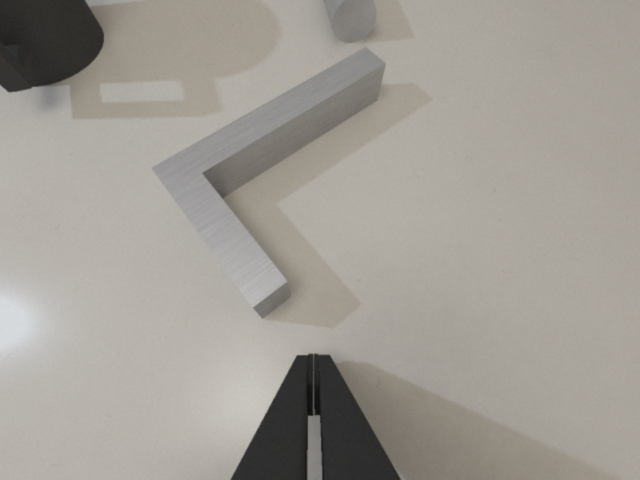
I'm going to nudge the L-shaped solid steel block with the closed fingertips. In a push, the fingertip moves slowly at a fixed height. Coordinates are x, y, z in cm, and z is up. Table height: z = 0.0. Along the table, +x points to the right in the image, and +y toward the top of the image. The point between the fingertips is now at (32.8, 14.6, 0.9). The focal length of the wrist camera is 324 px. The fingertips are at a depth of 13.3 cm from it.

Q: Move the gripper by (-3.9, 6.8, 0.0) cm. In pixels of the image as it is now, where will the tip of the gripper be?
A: (235, 217)

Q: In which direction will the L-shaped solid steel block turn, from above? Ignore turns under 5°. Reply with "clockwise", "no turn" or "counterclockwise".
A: clockwise
